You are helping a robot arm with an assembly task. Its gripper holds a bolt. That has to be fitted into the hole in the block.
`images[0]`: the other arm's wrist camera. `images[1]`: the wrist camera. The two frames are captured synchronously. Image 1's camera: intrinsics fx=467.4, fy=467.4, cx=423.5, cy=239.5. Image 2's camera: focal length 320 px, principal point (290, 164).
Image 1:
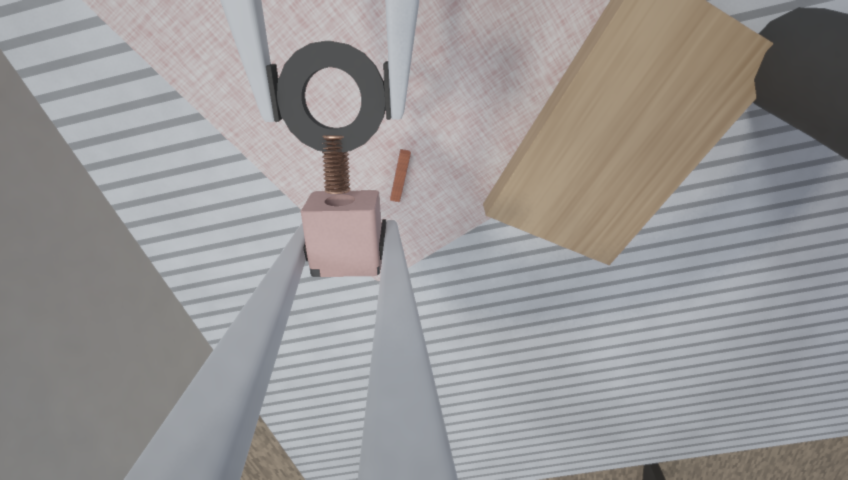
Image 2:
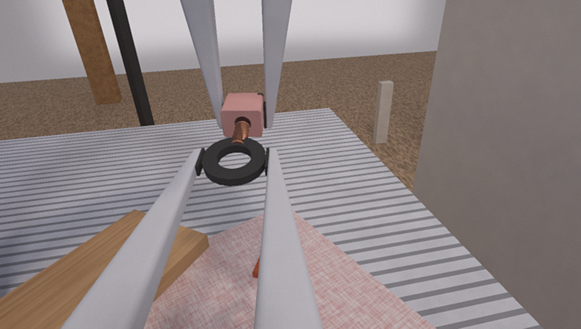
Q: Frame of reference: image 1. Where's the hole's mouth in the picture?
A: (339, 200)

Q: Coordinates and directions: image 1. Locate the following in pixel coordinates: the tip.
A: (337, 191)

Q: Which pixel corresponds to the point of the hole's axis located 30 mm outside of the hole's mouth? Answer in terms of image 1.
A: (328, 97)

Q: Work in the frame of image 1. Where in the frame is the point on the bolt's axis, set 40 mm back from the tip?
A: (330, 45)

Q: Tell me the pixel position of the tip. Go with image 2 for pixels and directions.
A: (242, 126)

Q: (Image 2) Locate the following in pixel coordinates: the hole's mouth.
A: (242, 124)

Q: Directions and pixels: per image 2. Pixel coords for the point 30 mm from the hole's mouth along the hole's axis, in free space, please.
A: (235, 155)

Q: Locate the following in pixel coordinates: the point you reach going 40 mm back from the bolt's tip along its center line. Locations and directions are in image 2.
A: (229, 181)

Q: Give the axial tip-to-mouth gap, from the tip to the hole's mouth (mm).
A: 3.0 mm

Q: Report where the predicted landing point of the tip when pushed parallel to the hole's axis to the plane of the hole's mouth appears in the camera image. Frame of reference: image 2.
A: (243, 124)

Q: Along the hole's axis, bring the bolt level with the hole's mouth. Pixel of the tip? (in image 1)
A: (338, 200)

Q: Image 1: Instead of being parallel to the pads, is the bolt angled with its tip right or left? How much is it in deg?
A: left, 2.2 degrees

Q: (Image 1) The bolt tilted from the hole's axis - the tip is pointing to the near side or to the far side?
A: near side

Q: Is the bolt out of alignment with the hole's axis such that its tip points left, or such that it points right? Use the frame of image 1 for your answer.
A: left

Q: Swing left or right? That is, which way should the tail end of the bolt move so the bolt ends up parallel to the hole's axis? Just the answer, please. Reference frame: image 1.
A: left

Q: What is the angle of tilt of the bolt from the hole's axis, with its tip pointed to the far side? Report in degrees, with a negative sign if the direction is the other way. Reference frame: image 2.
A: -7.1

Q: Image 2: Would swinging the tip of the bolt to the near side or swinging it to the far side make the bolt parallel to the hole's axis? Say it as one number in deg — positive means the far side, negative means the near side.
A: 7.1
